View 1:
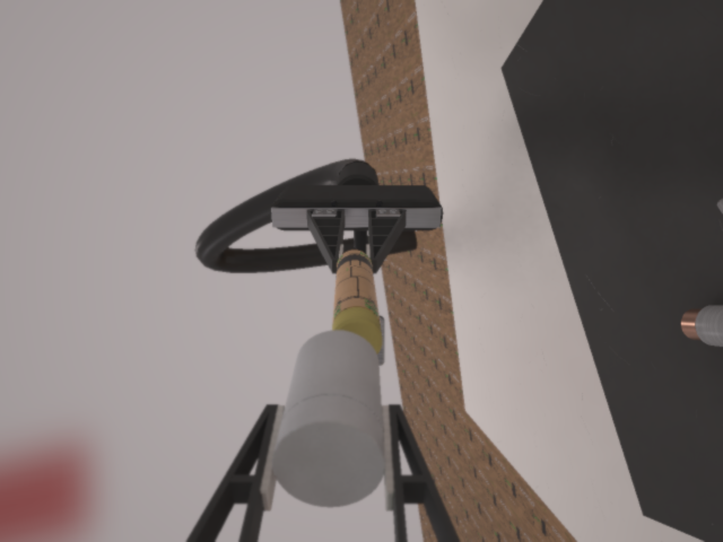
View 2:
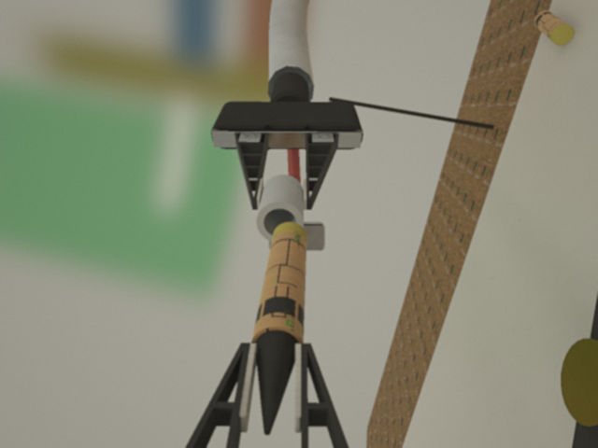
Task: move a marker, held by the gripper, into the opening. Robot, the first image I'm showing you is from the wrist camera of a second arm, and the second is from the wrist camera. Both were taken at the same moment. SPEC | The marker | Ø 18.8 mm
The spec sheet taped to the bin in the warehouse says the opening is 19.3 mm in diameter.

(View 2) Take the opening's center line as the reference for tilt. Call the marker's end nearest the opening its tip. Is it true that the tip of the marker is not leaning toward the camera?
Yes

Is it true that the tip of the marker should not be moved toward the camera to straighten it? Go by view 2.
No

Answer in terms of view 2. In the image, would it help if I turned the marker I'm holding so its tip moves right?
No

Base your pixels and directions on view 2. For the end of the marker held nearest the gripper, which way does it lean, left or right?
left

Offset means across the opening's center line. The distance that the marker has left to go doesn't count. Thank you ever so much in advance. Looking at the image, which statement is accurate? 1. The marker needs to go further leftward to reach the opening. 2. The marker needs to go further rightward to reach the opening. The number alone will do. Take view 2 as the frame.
1

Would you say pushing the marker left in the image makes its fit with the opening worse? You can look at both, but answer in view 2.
No
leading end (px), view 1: x=356, y=342
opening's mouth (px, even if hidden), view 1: x=337, y=366
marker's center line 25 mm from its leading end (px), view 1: x=355, y=313
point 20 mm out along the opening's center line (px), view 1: x=340, y=336
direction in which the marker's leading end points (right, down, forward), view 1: [0.03, 0.34, -0.94]
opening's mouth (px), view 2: x=280, y=223
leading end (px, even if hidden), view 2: x=290, y=236
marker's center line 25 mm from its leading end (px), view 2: x=287, y=260
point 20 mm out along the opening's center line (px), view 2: x=278, y=240
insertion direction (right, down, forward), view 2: [0.01, -0.48, 0.88]
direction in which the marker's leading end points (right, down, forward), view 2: [0.03, -0.45, 0.89]
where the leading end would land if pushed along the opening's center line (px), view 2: x=290, y=223
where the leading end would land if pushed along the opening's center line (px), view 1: x=356, y=365
